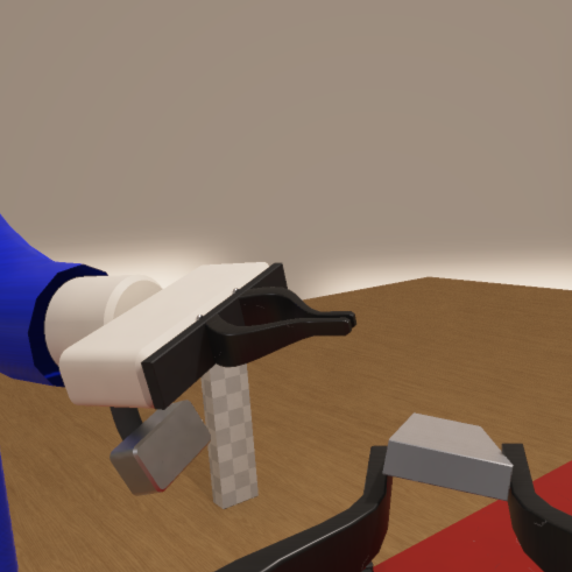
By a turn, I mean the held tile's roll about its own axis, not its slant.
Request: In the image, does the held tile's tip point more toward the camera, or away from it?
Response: away

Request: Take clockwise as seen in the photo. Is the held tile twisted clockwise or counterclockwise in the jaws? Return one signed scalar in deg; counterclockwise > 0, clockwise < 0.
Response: -13

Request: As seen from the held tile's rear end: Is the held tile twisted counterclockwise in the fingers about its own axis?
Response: no

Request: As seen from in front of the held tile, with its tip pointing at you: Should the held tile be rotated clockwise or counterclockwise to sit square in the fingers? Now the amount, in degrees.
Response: 13° clockwise

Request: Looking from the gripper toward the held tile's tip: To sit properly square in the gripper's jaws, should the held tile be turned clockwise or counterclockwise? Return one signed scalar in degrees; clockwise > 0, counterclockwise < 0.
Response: -13
